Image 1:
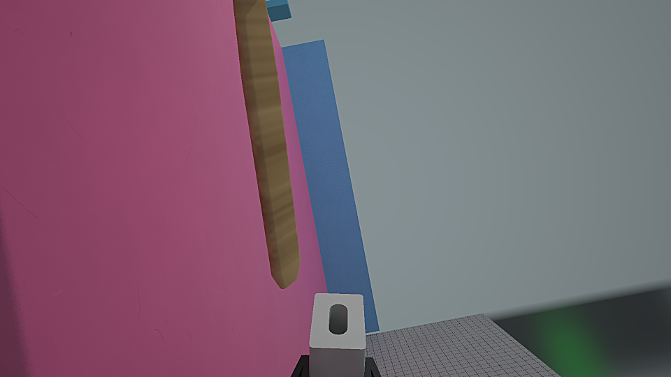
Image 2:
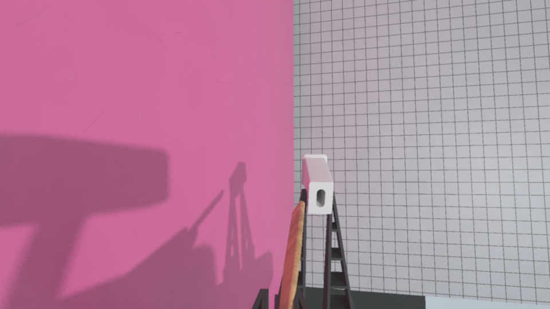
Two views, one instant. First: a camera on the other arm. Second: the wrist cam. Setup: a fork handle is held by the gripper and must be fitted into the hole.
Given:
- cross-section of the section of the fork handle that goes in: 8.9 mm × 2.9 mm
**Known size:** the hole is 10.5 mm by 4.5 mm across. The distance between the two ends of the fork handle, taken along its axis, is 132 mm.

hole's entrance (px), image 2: [320, 198]
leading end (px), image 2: [298, 205]
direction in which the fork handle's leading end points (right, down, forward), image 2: [0.12, -0.27, 0.96]
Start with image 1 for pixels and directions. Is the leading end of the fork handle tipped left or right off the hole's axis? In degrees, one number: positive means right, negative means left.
5.5
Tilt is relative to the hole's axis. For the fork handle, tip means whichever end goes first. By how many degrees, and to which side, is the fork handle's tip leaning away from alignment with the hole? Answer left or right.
5.5 degrees, right
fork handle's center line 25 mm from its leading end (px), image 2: [295, 230]
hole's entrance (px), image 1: [338, 318]
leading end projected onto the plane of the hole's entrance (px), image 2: [298, 196]
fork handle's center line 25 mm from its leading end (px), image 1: [274, 182]
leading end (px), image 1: [288, 282]
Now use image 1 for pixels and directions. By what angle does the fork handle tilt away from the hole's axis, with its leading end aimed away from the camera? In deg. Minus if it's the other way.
-4.3
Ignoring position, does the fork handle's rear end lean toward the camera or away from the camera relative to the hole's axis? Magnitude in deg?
4.3° away
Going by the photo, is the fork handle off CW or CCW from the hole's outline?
It's off 31.5° CW.
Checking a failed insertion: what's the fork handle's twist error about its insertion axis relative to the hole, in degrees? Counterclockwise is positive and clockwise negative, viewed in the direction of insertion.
-31.5°
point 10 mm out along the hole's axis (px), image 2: [323, 207]
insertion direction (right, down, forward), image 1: [-0.02, 0.92, 0.39]
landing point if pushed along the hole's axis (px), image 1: [289, 314]
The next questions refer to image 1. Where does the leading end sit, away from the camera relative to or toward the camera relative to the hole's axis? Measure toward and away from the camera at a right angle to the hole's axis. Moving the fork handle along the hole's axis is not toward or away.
away
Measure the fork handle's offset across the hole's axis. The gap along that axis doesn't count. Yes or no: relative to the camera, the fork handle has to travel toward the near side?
Yes
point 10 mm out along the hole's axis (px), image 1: [339, 284]
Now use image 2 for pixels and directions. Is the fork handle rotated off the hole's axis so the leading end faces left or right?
right
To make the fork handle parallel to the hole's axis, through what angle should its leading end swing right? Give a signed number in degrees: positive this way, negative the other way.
-5.0
